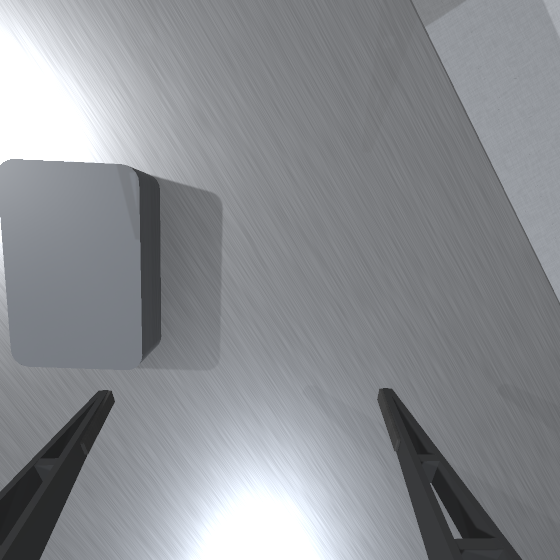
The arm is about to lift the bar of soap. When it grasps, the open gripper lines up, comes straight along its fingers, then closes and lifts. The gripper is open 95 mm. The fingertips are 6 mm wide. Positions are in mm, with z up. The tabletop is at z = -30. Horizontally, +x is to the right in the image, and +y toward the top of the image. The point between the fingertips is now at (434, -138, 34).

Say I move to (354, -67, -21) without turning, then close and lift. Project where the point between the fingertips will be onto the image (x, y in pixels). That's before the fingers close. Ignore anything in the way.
(87, 201)

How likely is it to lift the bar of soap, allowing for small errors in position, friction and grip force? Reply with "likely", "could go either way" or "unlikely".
likely
